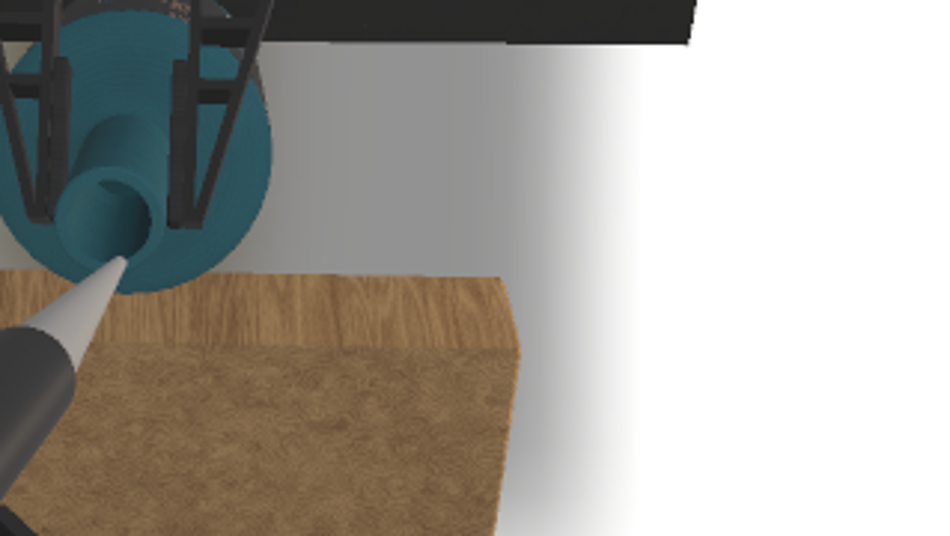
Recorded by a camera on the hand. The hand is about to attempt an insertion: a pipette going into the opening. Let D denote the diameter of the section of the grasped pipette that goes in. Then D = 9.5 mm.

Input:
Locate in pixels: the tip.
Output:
[119, 263]

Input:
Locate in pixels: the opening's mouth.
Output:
[109, 221]

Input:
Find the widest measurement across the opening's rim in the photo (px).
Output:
84 px

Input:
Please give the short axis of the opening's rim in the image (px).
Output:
82 px

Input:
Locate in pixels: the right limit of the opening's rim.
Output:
[151, 222]

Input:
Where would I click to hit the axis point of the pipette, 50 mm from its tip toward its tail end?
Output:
[35, 363]

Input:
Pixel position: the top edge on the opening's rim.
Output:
[109, 180]

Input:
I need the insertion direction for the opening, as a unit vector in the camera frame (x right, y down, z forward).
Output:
[0.11, -0.19, 0.98]

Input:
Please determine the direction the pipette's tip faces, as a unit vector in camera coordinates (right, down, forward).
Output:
[0.24, -0.19, 0.95]

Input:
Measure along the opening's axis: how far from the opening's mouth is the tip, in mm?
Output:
Hard to tell from nearly end-on: probably 21 to 51 mm. A look from the side would help.

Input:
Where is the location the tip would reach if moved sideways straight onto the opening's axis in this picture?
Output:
[98, 262]

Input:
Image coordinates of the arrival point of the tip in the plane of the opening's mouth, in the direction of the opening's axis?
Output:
[128, 222]

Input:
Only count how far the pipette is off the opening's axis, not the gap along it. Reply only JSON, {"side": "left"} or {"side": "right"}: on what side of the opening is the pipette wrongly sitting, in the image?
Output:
{"side": "right"}

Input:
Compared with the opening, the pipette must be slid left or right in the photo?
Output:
Left

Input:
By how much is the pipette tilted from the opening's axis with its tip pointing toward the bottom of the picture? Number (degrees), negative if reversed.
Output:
-1

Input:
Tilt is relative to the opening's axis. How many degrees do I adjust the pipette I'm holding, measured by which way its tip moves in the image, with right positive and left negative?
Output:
-8°

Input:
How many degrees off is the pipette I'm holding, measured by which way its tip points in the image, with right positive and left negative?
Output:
8°
